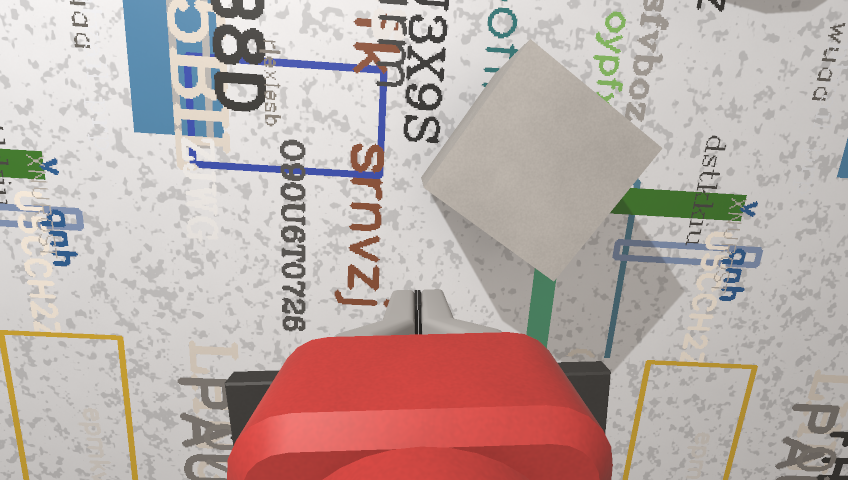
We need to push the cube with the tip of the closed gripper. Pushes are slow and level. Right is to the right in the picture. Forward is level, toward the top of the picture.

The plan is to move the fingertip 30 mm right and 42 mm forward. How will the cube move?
It slides along with almost no turn.

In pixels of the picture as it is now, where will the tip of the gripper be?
(496, 212)

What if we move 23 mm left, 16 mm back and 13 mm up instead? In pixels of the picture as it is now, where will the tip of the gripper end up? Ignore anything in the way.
(358, 371)

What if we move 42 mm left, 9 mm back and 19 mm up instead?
(301, 362)

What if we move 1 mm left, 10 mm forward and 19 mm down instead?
(415, 279)

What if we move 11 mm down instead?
(417, 306)

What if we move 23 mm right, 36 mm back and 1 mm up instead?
(473, 396)

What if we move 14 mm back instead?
(418, 347)

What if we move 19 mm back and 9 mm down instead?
(418, 348)

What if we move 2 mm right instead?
(422, 315)
